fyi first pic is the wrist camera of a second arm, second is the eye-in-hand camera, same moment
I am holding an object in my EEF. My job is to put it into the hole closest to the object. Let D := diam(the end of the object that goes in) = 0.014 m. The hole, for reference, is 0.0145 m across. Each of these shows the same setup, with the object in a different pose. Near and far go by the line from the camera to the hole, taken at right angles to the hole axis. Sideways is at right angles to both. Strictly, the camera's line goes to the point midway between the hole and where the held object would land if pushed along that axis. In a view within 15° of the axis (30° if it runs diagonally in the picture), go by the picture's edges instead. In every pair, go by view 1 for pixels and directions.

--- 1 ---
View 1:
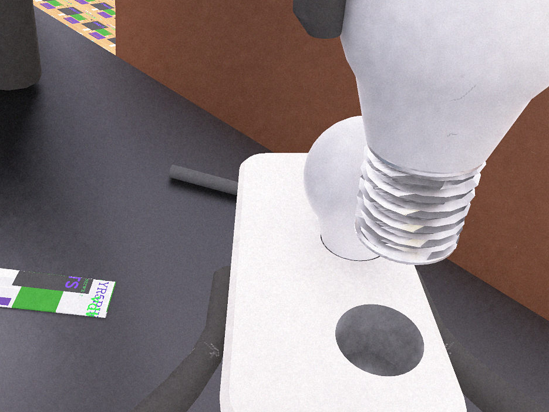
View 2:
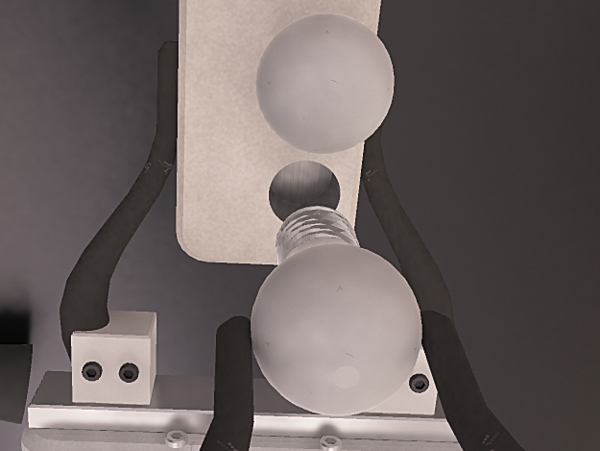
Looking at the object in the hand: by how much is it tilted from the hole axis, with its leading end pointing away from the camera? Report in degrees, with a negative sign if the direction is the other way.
0.0

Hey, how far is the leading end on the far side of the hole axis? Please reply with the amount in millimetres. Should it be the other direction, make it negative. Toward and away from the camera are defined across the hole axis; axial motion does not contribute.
0
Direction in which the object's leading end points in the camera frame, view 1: [0.00, 0.80, 0.60]

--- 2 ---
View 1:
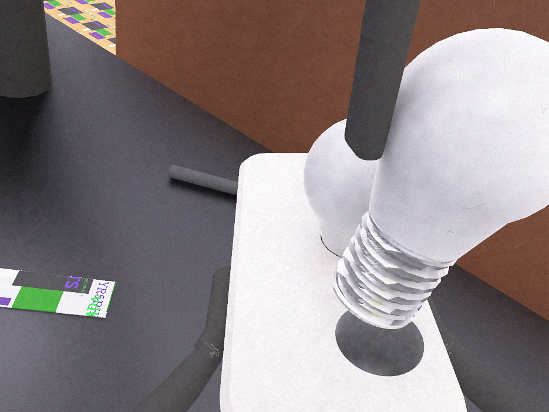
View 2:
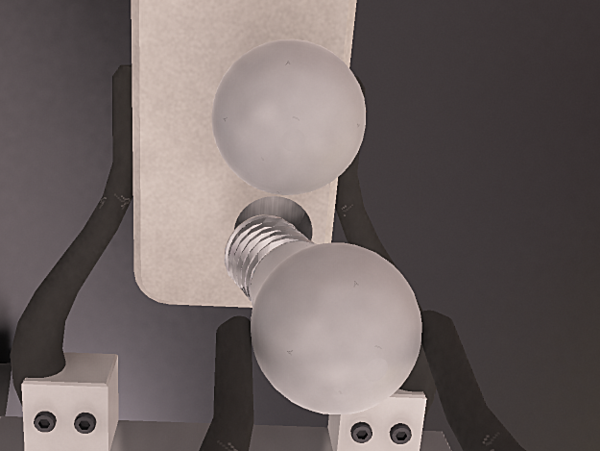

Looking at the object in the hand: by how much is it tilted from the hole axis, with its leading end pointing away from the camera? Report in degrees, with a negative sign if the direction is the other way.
-9.8
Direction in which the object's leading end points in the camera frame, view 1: [-0.32, 0.79, 0.52]

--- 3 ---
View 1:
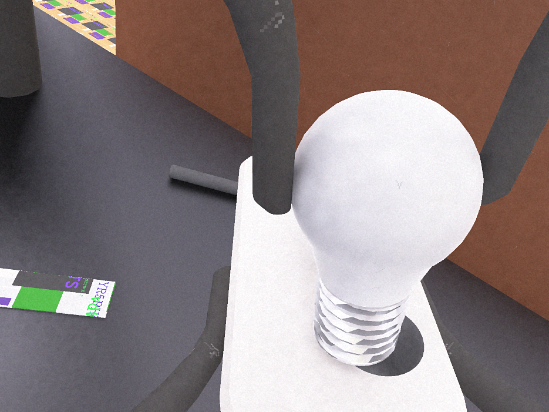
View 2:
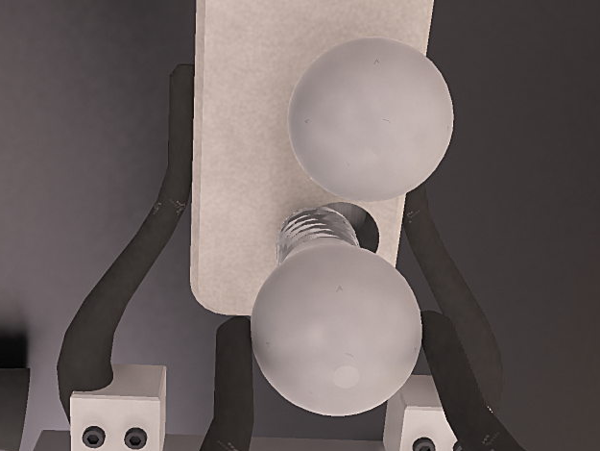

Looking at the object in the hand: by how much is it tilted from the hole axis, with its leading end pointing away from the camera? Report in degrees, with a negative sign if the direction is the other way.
0.0
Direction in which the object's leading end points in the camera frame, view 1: [0.00, 0.80, 0.60]

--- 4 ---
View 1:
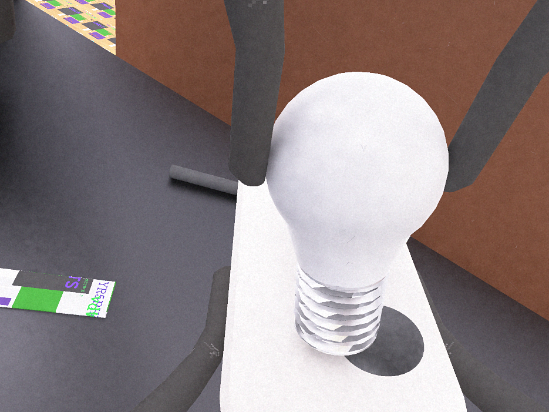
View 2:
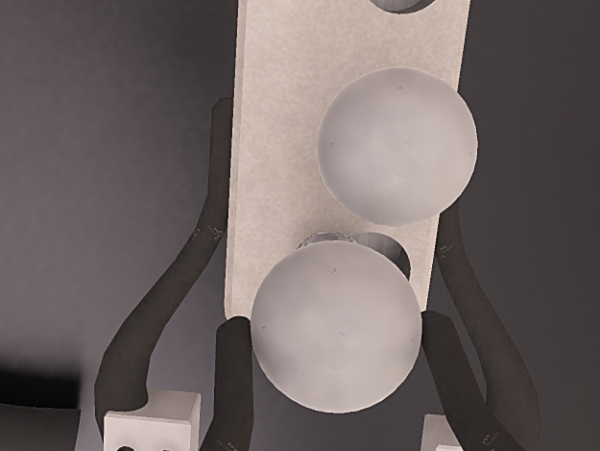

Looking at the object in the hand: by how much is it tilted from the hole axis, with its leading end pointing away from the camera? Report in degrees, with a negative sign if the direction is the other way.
-5.6
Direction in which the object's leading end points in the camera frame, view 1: [0.00, 0.86, 0.51]
